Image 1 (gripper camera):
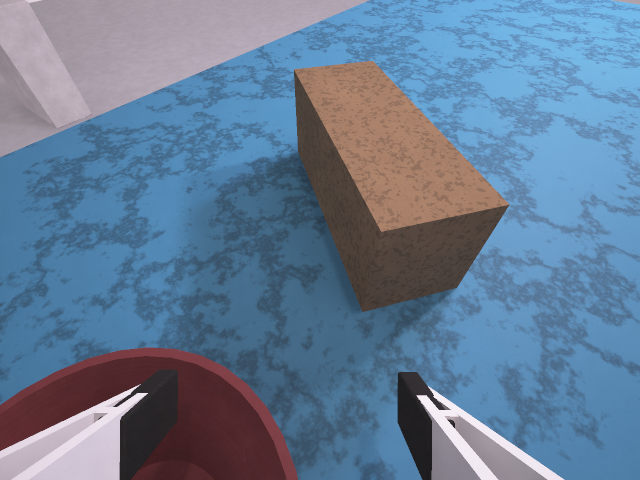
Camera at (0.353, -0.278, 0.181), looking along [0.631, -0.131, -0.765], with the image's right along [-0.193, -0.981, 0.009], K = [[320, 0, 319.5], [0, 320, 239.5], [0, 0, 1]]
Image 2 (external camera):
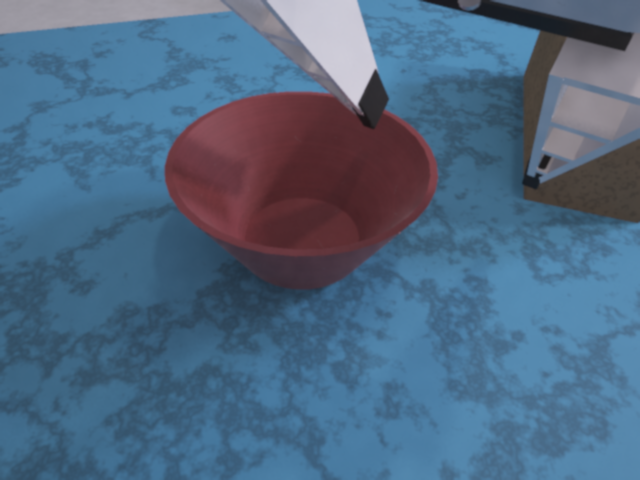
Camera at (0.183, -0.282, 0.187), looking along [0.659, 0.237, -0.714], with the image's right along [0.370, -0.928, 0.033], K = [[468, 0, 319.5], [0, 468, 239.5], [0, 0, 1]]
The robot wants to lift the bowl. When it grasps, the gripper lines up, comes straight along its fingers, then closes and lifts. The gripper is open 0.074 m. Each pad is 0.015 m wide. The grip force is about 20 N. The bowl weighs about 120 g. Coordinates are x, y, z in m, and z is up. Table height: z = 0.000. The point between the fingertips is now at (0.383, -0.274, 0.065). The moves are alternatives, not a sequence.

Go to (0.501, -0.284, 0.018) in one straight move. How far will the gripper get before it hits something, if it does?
About 0.018 m

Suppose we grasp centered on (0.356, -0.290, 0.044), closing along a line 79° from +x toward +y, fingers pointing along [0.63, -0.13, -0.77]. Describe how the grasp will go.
It swings in the fingers, since they grip too far from its center of mass.
